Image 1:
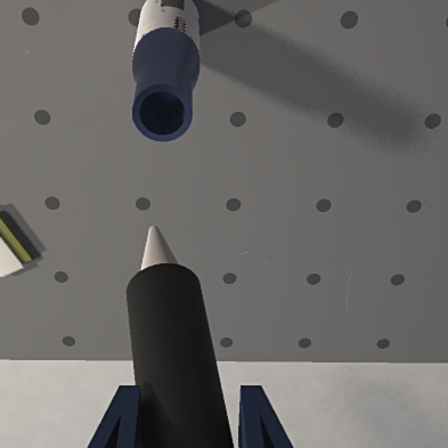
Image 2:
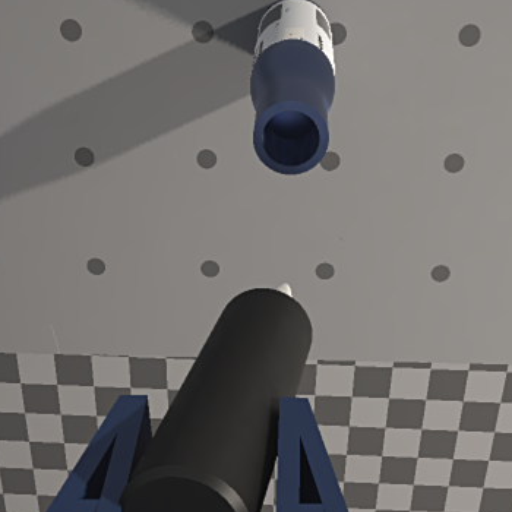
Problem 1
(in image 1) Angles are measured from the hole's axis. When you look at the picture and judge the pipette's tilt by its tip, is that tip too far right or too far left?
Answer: The tip is too far left.

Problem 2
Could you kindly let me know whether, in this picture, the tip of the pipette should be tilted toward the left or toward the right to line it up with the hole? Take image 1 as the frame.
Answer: The tip should be tilted toward the right.

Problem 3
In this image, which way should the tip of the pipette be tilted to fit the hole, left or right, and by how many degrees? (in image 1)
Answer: Right, 8 degrees

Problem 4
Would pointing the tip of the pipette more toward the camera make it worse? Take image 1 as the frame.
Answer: Yes

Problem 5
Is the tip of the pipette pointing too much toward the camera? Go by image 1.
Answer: Yes

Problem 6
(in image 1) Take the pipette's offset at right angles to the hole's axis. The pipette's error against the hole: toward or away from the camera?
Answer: Toward

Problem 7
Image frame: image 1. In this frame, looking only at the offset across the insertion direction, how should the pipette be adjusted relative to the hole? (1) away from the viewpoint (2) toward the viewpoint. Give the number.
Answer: 1

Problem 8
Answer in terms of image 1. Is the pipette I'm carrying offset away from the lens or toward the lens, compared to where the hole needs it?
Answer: It's offset toward the lens.
